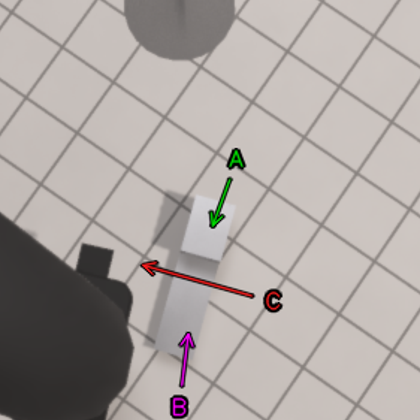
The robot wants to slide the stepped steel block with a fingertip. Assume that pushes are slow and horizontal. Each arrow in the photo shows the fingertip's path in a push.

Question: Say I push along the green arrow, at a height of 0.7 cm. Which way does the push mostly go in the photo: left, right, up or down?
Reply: down

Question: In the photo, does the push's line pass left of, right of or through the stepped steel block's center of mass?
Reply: Through it

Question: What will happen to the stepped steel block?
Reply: It slides along with almost no turn.
